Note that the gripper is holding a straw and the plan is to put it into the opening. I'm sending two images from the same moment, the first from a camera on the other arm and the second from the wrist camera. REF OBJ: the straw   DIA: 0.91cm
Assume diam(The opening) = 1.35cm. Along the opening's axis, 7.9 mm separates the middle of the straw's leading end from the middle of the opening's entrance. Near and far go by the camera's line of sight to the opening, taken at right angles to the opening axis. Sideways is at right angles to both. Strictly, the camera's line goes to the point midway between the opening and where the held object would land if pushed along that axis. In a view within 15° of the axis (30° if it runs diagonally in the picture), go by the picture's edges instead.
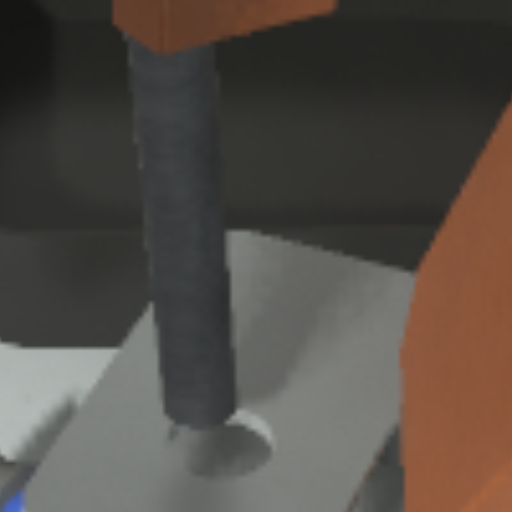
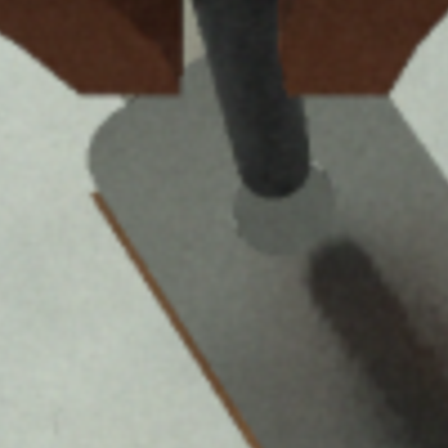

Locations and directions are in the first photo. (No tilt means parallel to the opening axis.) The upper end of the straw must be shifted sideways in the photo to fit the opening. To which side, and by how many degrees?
Right, 4.1°

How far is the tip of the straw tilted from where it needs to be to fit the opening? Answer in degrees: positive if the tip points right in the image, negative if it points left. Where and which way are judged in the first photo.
+4.1°

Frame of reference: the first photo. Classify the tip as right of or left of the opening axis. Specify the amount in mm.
Left, 2.5 mm

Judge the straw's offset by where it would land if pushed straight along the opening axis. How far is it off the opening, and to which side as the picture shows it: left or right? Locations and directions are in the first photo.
2.5 mm to the left

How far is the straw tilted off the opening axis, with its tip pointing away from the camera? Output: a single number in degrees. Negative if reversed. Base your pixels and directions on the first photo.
-1.5

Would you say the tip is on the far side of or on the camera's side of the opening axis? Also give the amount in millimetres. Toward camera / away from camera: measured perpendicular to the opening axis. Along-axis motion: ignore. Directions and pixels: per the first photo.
Camera's side, 2.0 mm

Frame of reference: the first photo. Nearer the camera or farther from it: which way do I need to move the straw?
Farther from it.

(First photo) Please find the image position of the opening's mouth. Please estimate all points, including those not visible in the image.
(220, 441)

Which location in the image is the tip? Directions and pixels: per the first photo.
(200, 404)

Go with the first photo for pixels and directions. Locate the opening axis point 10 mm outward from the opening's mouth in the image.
(221, 381)

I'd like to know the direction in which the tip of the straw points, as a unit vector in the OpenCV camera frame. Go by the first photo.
[0.05, 0.65, 0.76]

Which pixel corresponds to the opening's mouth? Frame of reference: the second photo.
(282, 204)

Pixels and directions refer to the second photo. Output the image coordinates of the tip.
(274, 163)

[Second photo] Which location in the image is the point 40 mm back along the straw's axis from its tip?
(250, 43)

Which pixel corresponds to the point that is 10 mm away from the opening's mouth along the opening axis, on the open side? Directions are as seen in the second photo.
(272, 184)

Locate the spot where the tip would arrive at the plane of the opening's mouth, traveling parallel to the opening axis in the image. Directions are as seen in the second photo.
(281, 179)

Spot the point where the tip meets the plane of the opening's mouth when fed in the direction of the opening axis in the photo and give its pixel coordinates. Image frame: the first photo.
(199, 452)

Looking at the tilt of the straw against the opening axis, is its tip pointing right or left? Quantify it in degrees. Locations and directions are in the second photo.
Left, 4.3°

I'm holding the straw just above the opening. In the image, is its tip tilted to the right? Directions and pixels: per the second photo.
No
